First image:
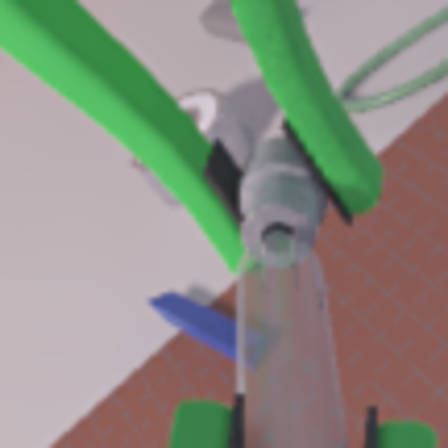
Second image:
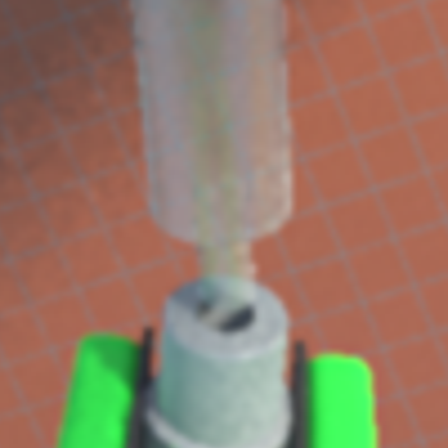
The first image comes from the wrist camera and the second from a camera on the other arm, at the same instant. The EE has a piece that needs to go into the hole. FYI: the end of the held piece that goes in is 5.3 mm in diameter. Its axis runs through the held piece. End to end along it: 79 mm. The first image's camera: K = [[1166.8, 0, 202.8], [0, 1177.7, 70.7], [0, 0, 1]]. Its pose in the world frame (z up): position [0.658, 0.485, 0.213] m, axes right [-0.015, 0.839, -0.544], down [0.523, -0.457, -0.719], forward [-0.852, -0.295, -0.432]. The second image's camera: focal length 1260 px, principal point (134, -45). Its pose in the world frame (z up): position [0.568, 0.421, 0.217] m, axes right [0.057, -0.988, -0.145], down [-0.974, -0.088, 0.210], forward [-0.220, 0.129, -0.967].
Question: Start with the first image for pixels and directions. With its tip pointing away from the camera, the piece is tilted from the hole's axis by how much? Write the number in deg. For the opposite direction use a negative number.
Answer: 3.4

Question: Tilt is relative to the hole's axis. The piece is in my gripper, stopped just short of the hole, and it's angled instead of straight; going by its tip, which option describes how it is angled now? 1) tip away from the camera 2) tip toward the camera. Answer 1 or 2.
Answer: 1

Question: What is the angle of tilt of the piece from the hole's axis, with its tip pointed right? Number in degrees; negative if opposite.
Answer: -5.5

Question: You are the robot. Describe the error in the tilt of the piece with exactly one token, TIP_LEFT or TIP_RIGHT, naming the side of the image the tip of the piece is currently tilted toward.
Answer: TIP_LEFT

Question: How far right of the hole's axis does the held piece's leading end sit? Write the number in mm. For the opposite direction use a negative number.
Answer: 0
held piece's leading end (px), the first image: (277, 244)
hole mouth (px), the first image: (278, 237)
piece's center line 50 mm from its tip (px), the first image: (292, 429)
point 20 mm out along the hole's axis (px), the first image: (270, 303)
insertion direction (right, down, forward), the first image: [0.13, -0.37, 0.92]
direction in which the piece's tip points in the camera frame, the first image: [0.02, -0.32, 0.95]
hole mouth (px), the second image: (225, 313)
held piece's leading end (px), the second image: (227, 294)
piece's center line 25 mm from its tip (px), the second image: (212, 72)
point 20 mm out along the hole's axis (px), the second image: (237, 143)
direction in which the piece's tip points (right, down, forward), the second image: [0.08, 0.92, 0.38]
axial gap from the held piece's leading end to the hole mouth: 2 mm
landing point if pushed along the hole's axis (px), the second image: (225, 313)
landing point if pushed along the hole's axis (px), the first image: (278, 237)

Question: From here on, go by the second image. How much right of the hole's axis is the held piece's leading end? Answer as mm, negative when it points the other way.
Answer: 0
